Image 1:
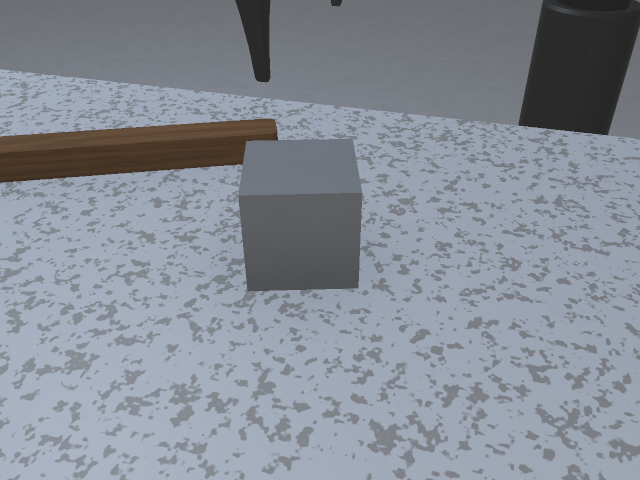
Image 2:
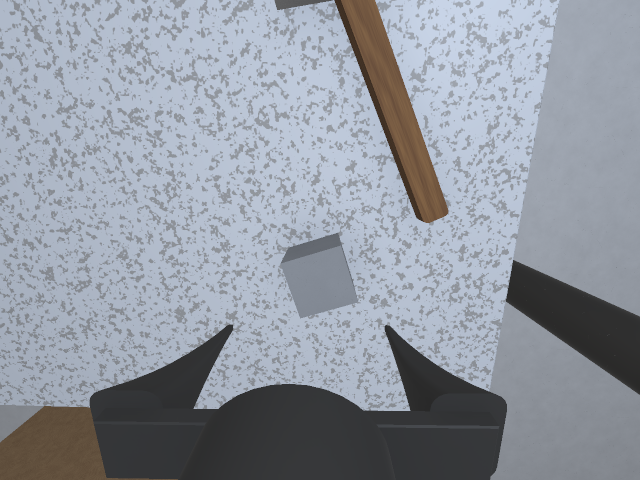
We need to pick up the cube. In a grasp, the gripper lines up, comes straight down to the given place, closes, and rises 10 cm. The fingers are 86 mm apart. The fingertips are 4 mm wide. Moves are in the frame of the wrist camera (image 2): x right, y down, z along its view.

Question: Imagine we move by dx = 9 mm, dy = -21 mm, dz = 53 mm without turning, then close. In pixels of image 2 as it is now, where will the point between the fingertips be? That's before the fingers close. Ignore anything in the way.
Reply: (322, 278)

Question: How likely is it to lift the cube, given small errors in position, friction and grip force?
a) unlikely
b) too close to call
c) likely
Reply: c
